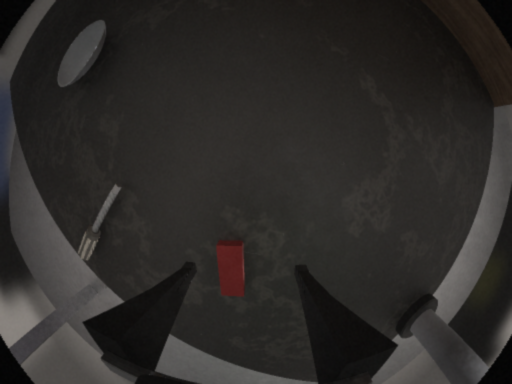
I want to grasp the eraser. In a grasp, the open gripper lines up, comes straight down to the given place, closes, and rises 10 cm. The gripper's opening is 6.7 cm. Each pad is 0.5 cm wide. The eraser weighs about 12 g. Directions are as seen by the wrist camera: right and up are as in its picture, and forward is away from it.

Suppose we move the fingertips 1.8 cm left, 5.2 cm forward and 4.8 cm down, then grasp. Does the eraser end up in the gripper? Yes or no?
Yes
